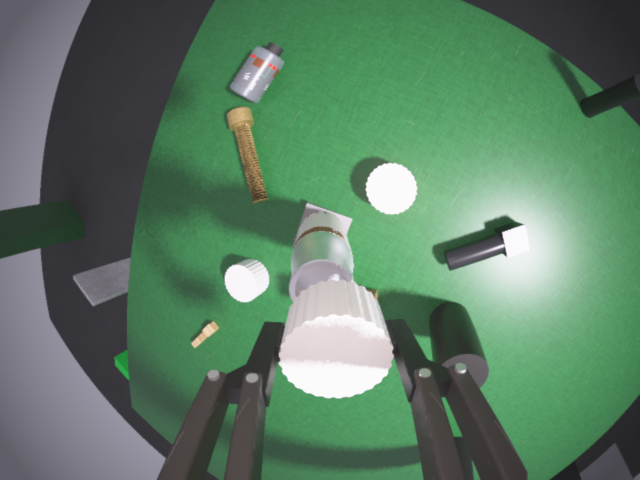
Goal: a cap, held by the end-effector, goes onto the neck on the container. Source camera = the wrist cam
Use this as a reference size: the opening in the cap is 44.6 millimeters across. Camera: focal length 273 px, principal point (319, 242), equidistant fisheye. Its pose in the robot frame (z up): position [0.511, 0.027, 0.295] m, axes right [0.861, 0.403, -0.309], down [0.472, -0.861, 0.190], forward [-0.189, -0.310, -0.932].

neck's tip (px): (322, 290)
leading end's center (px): (334, 321)
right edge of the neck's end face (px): (354, 289)
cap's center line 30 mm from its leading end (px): (336, 360)
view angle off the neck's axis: 28.0°
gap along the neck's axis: 38.8 mm
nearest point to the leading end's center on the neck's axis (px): (322, 325)
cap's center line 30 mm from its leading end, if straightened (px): (337, 360)
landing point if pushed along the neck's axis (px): (332, 287)
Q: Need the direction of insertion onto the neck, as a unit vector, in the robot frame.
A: [-0.32, -0.03, -0.95]
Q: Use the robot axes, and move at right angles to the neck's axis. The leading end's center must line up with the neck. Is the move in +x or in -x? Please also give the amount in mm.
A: -x, 4.7 mm
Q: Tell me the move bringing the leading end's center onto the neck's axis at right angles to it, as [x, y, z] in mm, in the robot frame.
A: [-4.7, -5.0, 1.7]
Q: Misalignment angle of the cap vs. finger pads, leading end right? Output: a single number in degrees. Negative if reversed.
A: +1.0
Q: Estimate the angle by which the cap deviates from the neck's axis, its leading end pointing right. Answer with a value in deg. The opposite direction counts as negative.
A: +1.0
